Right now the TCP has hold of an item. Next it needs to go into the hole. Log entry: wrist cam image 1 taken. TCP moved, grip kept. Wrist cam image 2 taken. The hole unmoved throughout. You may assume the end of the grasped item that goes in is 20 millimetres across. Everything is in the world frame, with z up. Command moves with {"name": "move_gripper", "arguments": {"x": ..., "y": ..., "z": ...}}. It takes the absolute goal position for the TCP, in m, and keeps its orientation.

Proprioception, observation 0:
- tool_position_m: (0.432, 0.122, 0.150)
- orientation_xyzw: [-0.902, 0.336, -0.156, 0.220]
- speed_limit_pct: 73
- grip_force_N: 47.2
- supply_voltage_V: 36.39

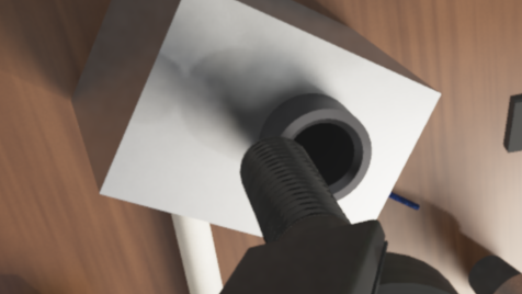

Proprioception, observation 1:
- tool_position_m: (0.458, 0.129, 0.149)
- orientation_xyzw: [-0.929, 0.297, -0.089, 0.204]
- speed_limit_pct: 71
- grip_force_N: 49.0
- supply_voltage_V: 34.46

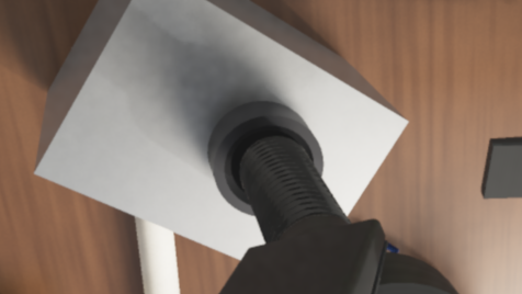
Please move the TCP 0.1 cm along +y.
{"name": "move_gripper", "arguments": {"x": 0.458, "y": 0.130, "z": 0.149}}
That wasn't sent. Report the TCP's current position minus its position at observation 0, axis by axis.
(0.026, 0.007, -0.001)
